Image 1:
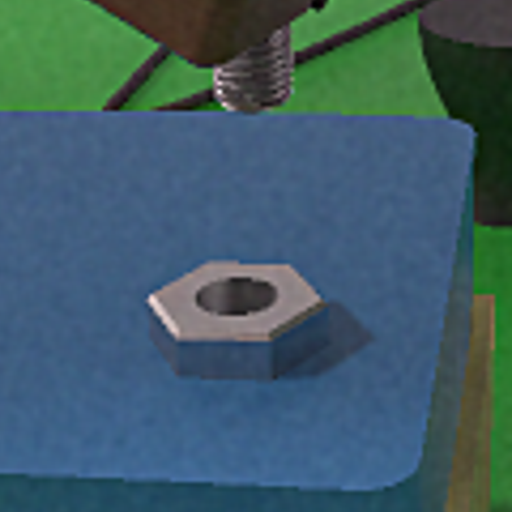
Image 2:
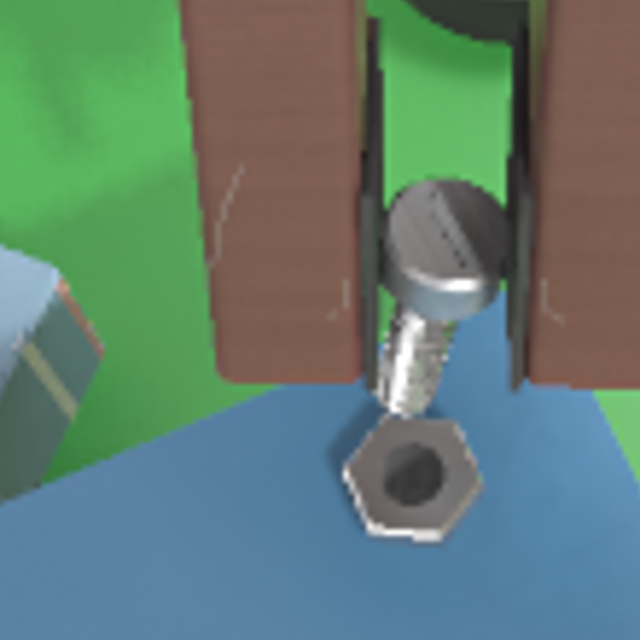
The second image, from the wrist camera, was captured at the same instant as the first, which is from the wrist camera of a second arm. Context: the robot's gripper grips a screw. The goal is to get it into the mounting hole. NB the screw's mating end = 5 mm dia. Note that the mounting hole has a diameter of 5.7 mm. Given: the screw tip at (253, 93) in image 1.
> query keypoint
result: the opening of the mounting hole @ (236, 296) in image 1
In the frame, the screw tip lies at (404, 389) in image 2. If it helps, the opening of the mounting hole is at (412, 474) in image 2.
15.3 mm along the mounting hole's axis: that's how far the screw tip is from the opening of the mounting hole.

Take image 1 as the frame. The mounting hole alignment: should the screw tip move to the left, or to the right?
Left
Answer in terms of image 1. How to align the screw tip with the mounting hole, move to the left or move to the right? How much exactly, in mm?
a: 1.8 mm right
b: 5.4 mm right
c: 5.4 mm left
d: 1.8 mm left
d
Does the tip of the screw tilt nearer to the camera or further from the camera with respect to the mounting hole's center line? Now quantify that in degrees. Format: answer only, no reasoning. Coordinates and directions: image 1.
Further, 15.1 deg
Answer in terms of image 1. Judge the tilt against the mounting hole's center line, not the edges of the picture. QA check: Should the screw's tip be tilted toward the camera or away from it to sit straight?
The tip should be tilted 15.1° toward the camera.
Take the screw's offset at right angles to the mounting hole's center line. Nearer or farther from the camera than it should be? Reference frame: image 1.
nearer
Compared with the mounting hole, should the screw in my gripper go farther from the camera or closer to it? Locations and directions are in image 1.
It should go farther from the camera.
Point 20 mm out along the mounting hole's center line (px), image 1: (221, 16)
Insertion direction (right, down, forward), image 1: [0.03, 0.79, 0.61]
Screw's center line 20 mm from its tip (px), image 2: (442, 255)
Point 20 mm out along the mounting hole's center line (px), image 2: (393, 398)
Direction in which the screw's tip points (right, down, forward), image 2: [-0.14, 0.45, 0.88]
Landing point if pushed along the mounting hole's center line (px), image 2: (417, 447)
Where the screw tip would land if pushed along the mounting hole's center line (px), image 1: (263, 306)
